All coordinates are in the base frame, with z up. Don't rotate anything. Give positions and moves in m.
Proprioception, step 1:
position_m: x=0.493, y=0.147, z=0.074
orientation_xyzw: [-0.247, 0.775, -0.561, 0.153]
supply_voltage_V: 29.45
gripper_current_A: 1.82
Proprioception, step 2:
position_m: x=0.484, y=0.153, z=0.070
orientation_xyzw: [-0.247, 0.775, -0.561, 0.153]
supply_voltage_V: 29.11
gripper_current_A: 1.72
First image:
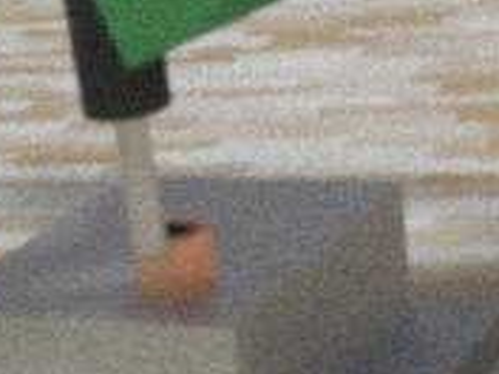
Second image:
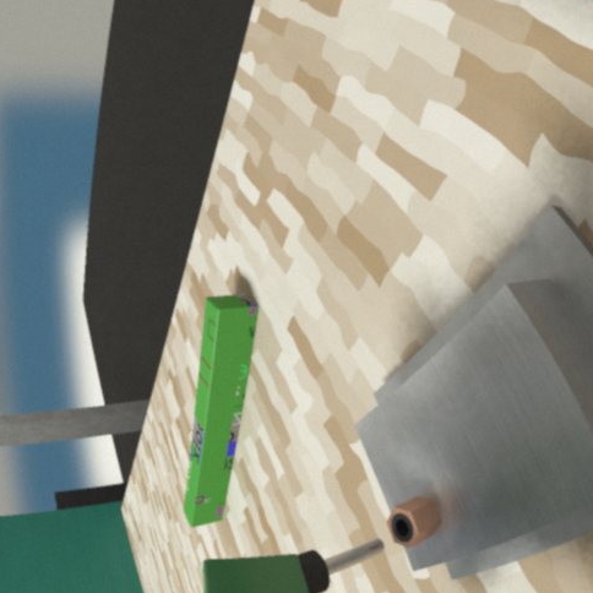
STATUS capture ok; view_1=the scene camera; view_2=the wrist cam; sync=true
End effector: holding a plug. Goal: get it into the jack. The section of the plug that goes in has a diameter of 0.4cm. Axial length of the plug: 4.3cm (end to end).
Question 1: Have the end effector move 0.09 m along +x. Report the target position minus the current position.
x=0.090, y=0.000, z=0.000
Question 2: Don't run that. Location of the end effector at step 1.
x=0.493, y=0.147, z=0.074
